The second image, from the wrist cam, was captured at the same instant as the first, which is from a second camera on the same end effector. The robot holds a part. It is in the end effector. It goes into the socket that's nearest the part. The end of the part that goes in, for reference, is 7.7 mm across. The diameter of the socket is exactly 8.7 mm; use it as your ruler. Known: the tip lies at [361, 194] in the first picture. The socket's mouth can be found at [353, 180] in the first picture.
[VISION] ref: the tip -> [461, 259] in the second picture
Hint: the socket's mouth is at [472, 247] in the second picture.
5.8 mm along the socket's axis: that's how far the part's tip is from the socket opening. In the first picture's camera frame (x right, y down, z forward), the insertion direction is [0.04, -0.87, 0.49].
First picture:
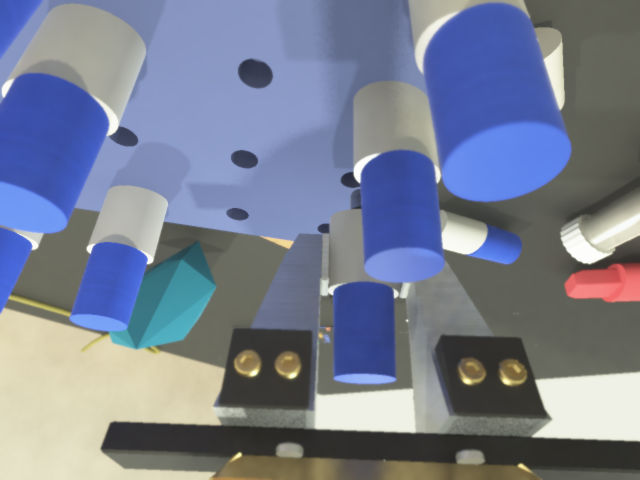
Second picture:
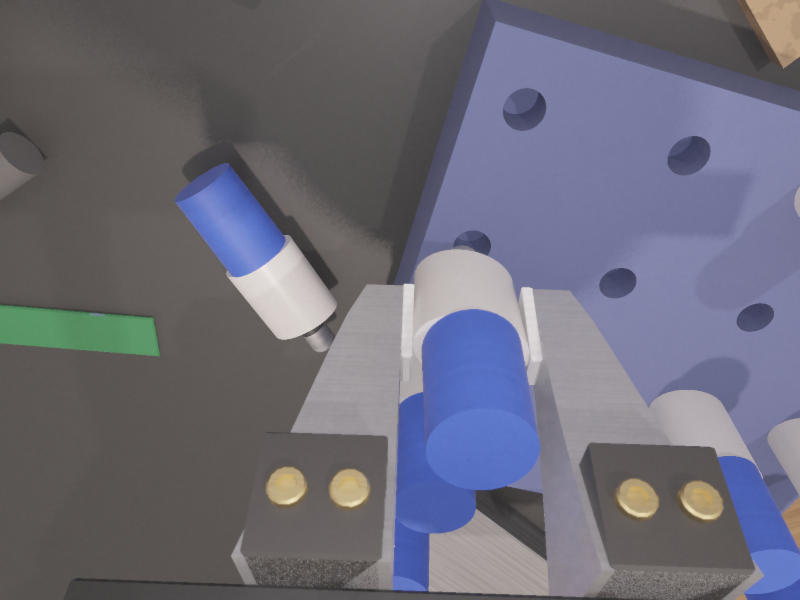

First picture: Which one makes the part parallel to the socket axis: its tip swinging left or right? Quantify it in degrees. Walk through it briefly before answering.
Tip at [361, 194]
50 mm back along its center line: [364, 346]
If it were straight, that would be at [364, 344]
The difference has a component of 0.5 px left
At about 3.69 px/mm, that's 0.5 / 3.69 = 0.1 mm
Its tail end leans asin(0.1 / 50) = 0° that way
Answer: 0°
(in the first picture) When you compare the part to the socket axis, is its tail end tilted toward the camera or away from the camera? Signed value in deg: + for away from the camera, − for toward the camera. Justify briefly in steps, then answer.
If it were straight, the part would be seen about 54° from end-on
It's seen about 56° from end-on
Its tail end leans 56 - 54 = 2° away from the camera, so its tip points toward the camera
Answer: +2
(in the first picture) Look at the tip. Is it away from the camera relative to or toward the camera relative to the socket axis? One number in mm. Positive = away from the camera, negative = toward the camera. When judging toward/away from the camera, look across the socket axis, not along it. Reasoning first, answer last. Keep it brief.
The first picture: tip at [361, 194], socket at [353, 180]
The second picture: tip at [461, 259], socket at [472, 247]
Let g be the gap along the axis, d the offset away from the first picture's camera, and s the offset to the right in the first picture
s ≈ 2.8 mm
In the first picture it looks 4.7 mm out along the axis: 0.78 g + 0.62 d - 0.01 s = 4.7
In the second picture it looks 2.3 mm out along the axis: 0.5 g - 0.86 d - 0.09 s = 2.3
Solving: g = 5.8 mm, d = 0.4 mm
Answer: +0.4
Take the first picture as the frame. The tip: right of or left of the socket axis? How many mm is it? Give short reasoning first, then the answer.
Tip at [361, 194], socket at [353, 180]
Gap along the axis ≈ 5.8 mm
Pushed straight in, it lands at [361, 180]
Its miss has a component of 8.3 px right
Scale that way ≈ 2.97 px/mm
Offset = 8.3 / 2.97 = 2.8 mm
Answer: 2.8 mm right
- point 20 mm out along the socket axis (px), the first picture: [353, 230]
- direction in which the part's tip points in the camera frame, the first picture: [0.03, -0.89, 0.45]
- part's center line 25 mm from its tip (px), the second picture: [468, 321]
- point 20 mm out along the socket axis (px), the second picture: [478, 295]
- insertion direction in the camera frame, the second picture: [0.03, -0.57, 0.82]
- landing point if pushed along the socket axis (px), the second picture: [459, 246]
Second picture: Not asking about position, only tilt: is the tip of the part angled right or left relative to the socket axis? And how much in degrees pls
0°
